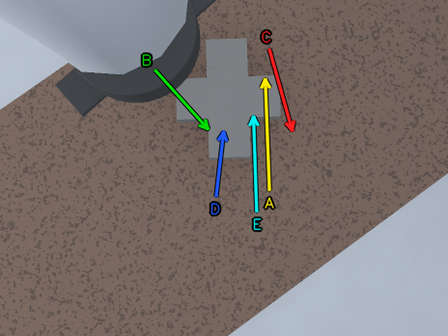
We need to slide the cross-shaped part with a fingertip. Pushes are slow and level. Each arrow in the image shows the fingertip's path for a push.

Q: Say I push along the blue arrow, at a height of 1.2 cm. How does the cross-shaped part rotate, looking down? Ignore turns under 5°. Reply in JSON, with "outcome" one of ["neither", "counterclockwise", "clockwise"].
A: {"outcome": "neither"}
